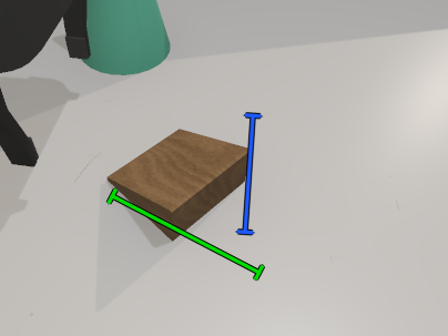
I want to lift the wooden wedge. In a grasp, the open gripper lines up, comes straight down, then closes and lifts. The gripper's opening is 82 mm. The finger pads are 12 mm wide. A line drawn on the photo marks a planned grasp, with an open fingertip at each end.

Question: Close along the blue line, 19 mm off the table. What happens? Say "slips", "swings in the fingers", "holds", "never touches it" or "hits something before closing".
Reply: slips
